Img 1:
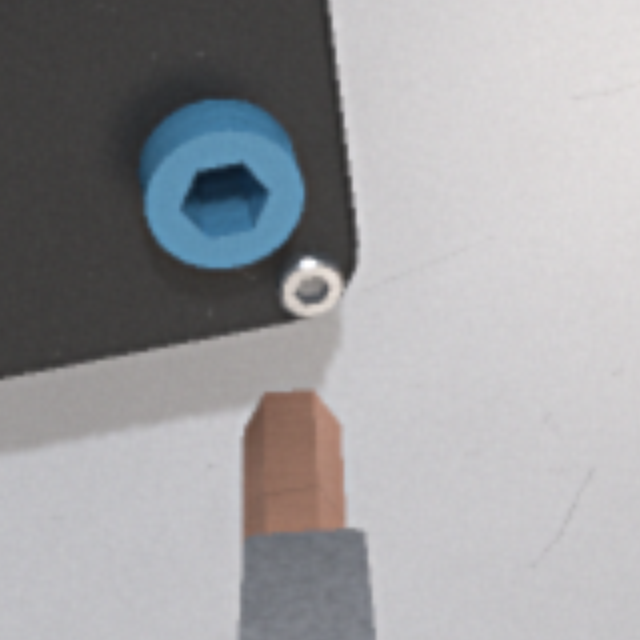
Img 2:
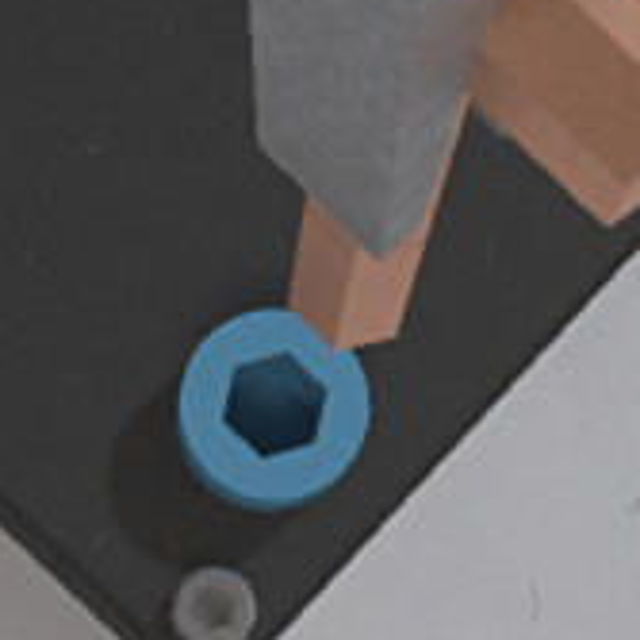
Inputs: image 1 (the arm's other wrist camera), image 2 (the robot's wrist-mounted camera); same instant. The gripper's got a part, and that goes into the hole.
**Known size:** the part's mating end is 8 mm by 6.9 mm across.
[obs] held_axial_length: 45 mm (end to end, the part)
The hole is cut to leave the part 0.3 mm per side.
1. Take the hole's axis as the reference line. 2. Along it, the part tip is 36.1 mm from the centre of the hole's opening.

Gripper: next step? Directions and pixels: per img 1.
Swing the part's back end 7° to the right and 6° further from the camera, pivoting on its tip. Twist it 4° anticlockwise, as seen from its back end. Move the part 0.6 mm to the left and 0.9 mm further from the camera. Then push it straight in.
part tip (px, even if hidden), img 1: [292, 424]
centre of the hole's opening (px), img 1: [225, 200]
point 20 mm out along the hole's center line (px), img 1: [257, 323]
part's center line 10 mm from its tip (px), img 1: [293, 493]
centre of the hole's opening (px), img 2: [274, 404]
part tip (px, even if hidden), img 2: [349, 295]
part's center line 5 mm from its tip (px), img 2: [357, 262]
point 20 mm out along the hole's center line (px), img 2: [303, 353]
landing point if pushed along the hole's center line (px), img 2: [288, 400]
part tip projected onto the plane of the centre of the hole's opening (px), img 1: [229, 190]
